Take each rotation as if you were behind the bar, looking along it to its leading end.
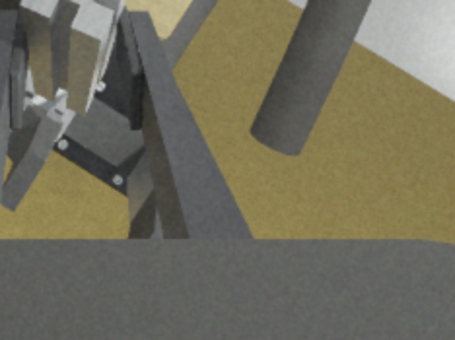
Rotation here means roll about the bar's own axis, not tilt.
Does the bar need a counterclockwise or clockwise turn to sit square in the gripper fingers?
Counterclockwise
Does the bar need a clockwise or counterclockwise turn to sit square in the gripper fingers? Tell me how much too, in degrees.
Counterclockwise, 24°
